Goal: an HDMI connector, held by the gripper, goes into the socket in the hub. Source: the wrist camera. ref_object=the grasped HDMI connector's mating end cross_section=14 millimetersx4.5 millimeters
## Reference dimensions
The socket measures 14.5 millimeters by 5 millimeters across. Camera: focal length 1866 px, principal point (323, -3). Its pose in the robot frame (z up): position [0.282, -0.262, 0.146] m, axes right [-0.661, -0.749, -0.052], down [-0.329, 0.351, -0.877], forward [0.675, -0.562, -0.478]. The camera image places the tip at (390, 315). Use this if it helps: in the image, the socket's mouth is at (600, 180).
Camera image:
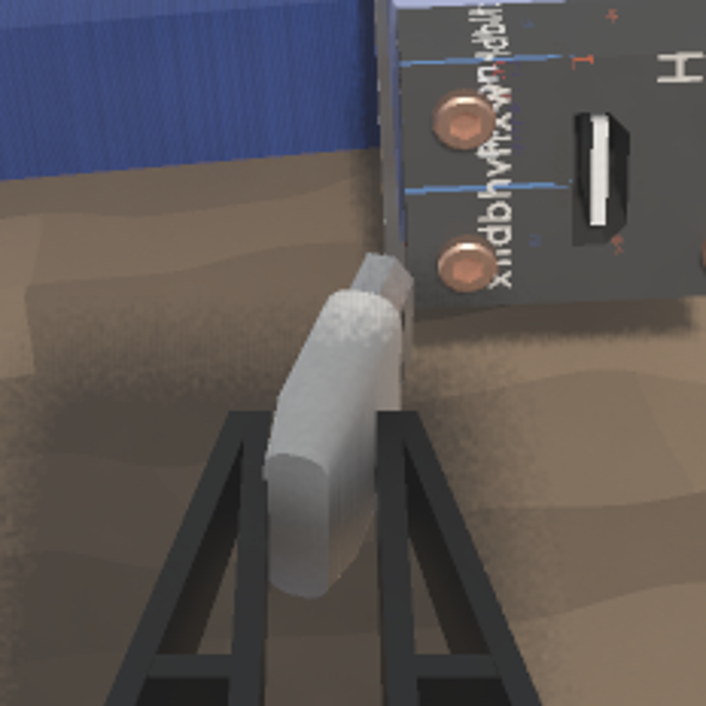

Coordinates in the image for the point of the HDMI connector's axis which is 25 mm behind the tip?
(310, 496)

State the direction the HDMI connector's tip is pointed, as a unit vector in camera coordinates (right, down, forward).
[0.30, -0.46, 0.84]

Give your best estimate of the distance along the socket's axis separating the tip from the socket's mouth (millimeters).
0.8 mm

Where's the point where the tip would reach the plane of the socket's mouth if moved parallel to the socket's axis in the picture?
(390, 310)

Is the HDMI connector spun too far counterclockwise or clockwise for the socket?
Clockwise

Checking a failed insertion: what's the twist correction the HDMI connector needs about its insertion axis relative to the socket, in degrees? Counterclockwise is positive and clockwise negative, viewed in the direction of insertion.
3.0°

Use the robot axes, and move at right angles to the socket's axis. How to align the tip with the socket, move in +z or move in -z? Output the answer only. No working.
+z

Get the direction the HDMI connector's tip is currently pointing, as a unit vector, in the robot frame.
[0.52, -0.85, -0.01]

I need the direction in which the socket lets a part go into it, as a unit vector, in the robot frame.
[0.75, -0.66, 0.00]

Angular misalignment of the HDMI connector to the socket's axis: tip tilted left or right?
Right

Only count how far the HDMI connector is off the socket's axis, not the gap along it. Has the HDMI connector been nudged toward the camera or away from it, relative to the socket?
Away from it

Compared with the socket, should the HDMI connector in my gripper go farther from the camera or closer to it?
It should go closer to the camera.
